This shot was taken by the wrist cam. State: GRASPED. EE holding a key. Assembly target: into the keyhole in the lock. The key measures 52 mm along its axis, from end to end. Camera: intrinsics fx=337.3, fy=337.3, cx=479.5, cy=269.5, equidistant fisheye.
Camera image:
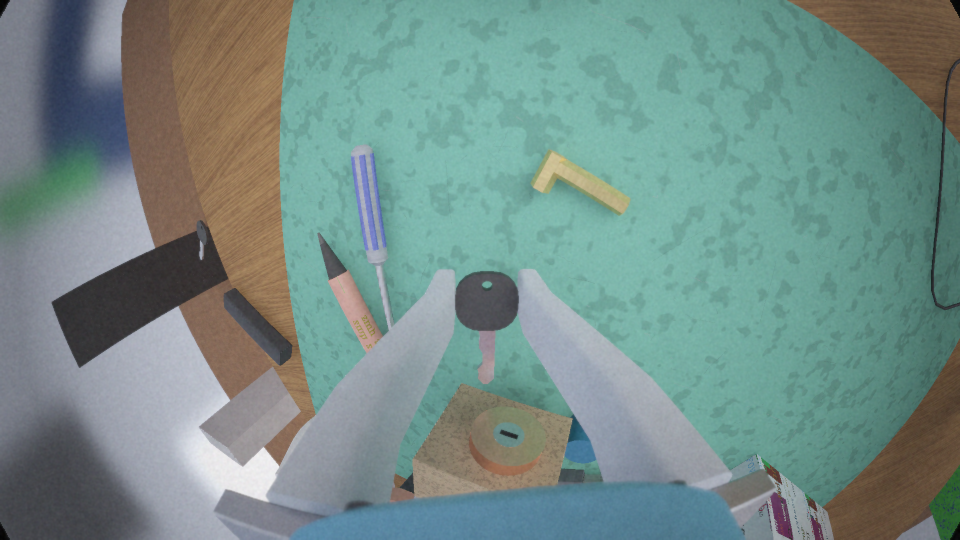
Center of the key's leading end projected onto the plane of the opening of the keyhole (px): (483, 394)
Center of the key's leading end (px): (485, 382)
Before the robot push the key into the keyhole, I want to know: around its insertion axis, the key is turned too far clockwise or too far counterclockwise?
Too far counterclockwise
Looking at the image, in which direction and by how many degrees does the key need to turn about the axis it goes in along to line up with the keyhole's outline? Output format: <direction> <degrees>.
clockwise 21
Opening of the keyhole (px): (508, 434)
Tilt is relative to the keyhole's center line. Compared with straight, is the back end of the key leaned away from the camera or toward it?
Away from the camera
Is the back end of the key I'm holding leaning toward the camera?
No.
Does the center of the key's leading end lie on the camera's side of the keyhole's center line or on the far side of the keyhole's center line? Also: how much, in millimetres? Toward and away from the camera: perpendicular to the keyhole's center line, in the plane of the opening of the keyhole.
Far side, 19.6 mm
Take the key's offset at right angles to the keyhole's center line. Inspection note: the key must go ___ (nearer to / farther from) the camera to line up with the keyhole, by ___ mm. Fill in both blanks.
Nearer to, 19.6 mm
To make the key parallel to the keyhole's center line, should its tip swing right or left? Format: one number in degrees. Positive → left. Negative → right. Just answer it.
7
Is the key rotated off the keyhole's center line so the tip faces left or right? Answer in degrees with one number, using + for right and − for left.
7
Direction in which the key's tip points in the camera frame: [-0.01, 0.93, 0.36]
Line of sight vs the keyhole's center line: 37°
